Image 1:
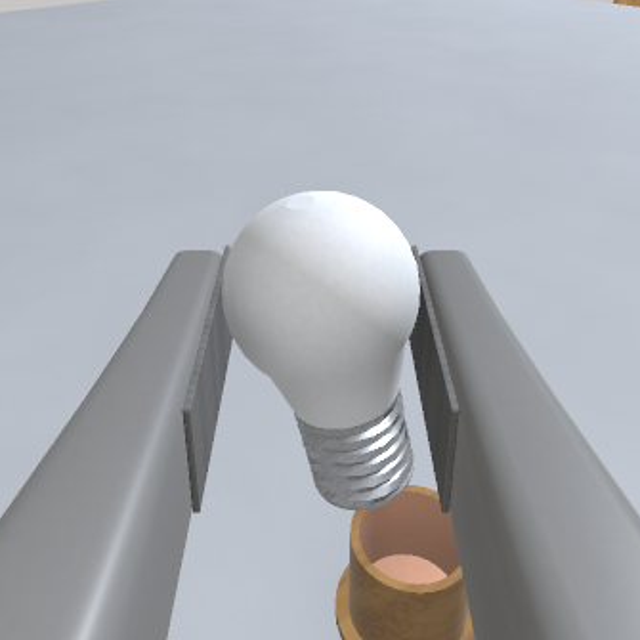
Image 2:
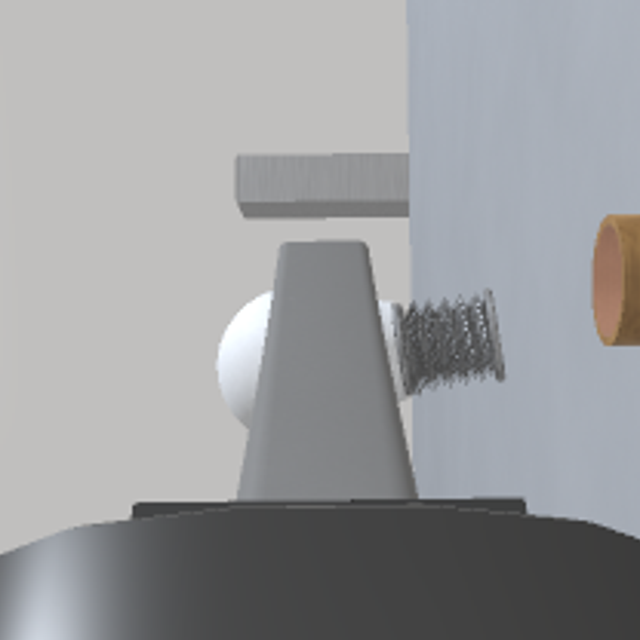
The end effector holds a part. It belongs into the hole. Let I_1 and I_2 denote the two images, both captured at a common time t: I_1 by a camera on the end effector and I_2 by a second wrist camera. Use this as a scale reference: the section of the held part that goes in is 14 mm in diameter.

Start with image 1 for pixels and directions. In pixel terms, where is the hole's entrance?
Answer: [412, 534]
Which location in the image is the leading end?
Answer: [364, 470]
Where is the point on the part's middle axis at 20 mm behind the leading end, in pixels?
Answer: [335, 349]
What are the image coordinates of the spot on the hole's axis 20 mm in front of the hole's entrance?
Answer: [420, 427]
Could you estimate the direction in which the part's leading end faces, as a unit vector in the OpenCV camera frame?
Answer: [0.20, 0.90, 0.39]
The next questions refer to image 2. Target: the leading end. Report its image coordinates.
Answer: [498, 334]
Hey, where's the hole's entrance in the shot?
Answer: [607, 280]
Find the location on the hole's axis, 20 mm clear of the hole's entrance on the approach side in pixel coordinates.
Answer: [462, 282]
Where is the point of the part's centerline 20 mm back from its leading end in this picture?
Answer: [358, 357]
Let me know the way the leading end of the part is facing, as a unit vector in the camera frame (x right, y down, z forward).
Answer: [0.98, -0.16, -0.14]
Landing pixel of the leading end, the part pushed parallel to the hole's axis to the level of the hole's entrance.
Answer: [601, 332]
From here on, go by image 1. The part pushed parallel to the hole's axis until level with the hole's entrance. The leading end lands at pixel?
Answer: [361, 547]
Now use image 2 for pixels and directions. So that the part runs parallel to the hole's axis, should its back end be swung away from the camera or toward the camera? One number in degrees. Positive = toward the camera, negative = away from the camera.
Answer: +7
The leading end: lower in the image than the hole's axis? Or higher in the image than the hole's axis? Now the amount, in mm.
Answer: 7.2 mm lower
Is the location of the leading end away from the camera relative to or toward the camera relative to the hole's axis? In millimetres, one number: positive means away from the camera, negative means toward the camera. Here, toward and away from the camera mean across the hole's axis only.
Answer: +2.9
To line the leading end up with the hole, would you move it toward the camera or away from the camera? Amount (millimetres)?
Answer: 2.9 mm toward
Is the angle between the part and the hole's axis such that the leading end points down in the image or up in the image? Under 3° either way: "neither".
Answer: up
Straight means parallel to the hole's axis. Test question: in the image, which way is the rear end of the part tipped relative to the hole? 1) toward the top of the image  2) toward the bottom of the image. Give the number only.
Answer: 2
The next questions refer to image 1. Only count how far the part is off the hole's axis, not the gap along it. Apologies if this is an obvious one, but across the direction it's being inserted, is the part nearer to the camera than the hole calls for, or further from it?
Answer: nearer
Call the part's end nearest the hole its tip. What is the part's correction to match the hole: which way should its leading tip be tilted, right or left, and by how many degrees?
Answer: Left, 11 degrees
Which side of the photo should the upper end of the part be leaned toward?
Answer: The right.
